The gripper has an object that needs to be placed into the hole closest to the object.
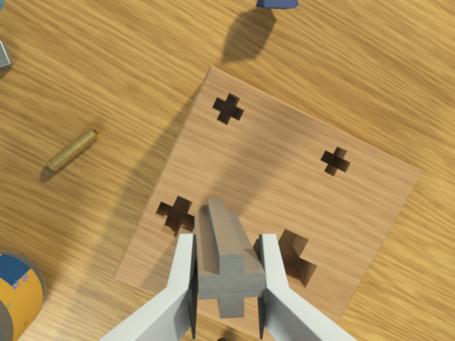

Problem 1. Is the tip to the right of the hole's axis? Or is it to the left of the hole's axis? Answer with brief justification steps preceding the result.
Tip at [214, 218], hole at [176, 217]
Gap along the axis ≈ 2.5 mm
Pushed straight in, it lands at [214, 216]
Its miss has a component of 37.9 px right
Scale that way ≈ 2.22 px/mm
Offset = 37.9 / 2.22 = 17.1 mm
Answer: right
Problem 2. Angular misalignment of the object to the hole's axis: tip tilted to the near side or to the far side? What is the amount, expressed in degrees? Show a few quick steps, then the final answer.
If it were straight, the object would be seen about 17° from end-on
It's seen about 15° from end-on
Its rear end leans 17 - 15 = 2° to the near side, so its tip points to the far side
Answer: far side, 2 deg
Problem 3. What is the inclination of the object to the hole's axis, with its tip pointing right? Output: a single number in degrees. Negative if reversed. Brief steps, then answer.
Tip at [214, 218]
50 mm back along its center line: [224, 258]
If it were straight, that would be at [217, 264]
The difference has a component of 7.1 px right
At about 3.11 px/mm, that's 7.1 / 3.11 = 2.3 mm
Its rear end leans asin(2.3 / 50) = 3° that way, so its tip points left
Answer: -3
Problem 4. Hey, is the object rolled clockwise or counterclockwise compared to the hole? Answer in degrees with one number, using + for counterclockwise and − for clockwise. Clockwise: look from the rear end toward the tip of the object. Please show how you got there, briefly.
Across its tip, its midline runs from [194, 219] to [235, 218]
Matched to the hole, that would run from [196, 210] to [233, 226]
So it's rolled about 26° counterclockwise
Answer: 26
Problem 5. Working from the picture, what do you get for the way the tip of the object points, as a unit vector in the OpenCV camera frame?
[-0.10, -0.13, 0.99]
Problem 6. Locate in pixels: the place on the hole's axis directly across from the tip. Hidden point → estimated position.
[176, 218]
